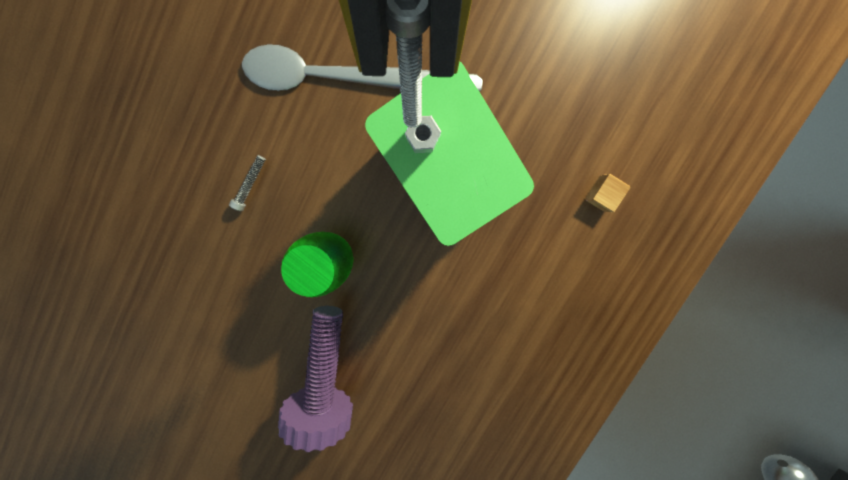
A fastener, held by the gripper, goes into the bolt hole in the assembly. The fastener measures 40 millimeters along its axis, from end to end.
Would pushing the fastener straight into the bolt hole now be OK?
Not yet. Swing the fastener's back end 21.0° toward the bottom of the picture, pivoting on its leading end. Shift the fastener 3.4 mm to the right and 1.1 mm toward the top of the picture. Then slide it straight in.
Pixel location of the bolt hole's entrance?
[422, 132]
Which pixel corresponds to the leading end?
[412, 119]
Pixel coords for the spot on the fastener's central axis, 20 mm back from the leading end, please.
[410, 73]
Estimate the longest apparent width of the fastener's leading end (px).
18
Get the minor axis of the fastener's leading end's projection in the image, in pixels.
16
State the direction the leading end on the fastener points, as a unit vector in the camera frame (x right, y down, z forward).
[-0.01, 0.22, 0.98]
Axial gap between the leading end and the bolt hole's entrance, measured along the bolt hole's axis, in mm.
Unclear when looking along the axis: about 19 to 34 mm. A look from the side would settle it.
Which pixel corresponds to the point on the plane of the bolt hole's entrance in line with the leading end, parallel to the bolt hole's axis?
[414, 135]
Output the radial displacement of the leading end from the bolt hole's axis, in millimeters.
3.6
